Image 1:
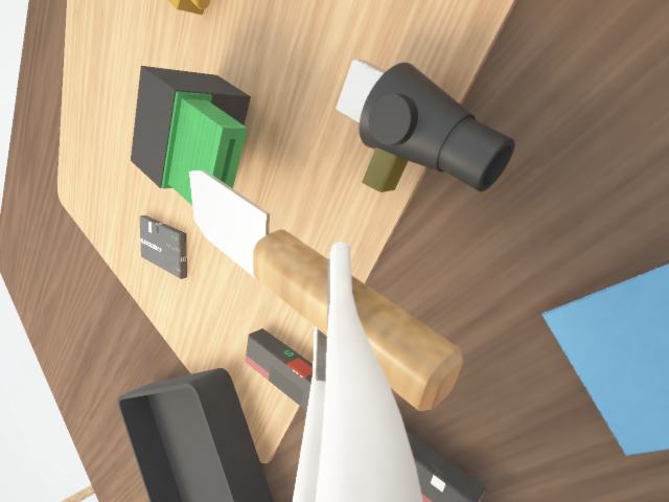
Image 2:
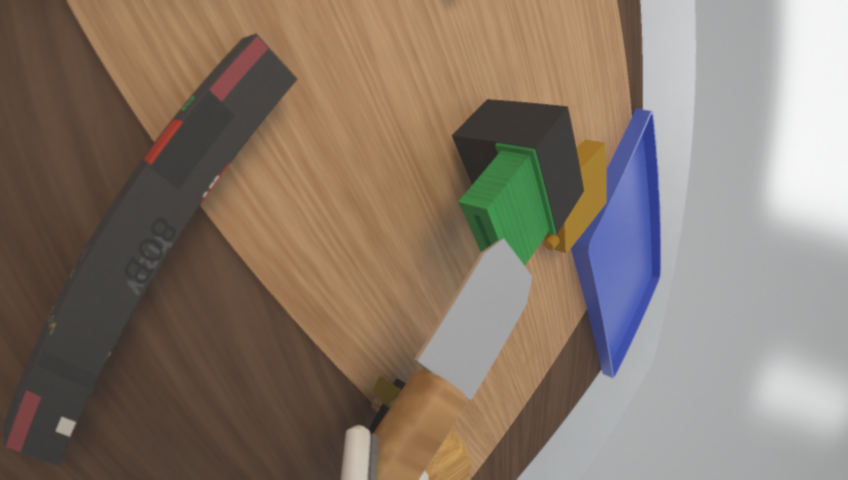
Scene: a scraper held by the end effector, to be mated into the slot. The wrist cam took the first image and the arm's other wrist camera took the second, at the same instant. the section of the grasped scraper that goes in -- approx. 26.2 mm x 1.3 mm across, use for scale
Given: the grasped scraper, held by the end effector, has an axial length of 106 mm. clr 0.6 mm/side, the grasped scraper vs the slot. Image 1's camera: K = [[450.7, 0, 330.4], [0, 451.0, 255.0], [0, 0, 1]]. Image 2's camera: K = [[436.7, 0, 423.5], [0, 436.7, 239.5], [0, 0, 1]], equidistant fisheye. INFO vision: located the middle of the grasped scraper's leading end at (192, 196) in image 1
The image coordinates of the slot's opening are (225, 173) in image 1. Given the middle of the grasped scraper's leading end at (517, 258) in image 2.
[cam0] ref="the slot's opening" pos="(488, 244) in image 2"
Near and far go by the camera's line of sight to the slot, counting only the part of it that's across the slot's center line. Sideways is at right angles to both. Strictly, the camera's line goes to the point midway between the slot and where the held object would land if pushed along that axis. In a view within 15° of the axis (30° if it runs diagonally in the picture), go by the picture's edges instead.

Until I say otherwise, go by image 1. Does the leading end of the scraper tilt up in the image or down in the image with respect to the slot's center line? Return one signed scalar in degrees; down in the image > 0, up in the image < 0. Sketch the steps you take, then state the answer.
Leading end at (192, 196)
50 mm back along its center line: (285, 265)
If it were straight, that would be at (285, 278)
The difference has a component of 10.9 px up in the image
At about 3.42 px/mm, that's 10.9 / 3.42 = 3.2 mm
Its tail end leans asin(3.2 / 50) = 4° that way, so its leading end points down in the image
So: 4
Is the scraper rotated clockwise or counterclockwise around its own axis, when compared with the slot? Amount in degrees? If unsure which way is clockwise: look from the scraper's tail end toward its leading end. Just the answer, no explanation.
13° counterclockwise
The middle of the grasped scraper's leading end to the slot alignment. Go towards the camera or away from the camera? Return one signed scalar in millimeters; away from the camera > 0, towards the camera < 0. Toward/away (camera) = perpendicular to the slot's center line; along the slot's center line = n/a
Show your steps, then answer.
Image 1: leading end at (192, 196), slot at (225, 173)
Image 2: leading end at (517, 258), slot at (488, 244)
Let g be the gap along the axis, d the offset away from image 1's camera, and s the offset downward in image 1
s ≈ 13.8 mm
In image 1 it looks -3.7 mm out along the axis: 0.72 g + 0.69 d - 0.04 s = -3.7
In image 2 it looks 9.4 mm across the axis (right is positive): -1.0 d - 0.01 s = 9.4
Solving: g = 4.8 mm, d = -9.5 mm
So: 9.5
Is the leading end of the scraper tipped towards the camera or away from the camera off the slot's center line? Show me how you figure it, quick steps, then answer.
If it were straight, the scraper would be seen about 45° from end-on
It's seen about 39° from end-on
Its tail end leans 45 - 39 = 6° towards the camera, so its leading end points away from the camera
So: Away
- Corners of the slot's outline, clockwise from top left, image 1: (230, 139), (235, 139), (220, 205), (215, 205)
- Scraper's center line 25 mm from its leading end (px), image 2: (476, 330)
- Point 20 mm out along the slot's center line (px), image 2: (453, 290)
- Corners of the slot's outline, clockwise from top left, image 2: (473, 214), (479, 216), (501, 271), (495, 269)
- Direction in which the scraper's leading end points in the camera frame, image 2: [0.53, -0.78, 0.33]
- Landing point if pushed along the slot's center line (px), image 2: (525, 246)
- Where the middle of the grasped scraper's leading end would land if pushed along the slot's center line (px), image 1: (185, 189)
